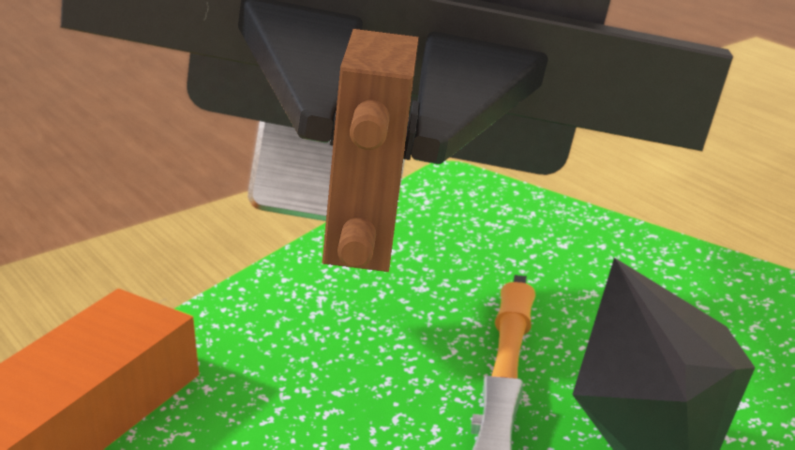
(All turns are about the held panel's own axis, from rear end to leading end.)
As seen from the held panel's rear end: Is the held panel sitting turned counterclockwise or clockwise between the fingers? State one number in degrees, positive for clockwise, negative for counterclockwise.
+4

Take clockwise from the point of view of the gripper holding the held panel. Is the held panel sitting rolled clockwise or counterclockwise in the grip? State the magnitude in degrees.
clockwise, 4 degrees

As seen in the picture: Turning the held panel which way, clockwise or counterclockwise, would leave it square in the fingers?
clockwise

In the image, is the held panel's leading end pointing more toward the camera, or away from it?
toward

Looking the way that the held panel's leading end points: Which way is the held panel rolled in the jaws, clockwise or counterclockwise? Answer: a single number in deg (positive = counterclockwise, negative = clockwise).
-4
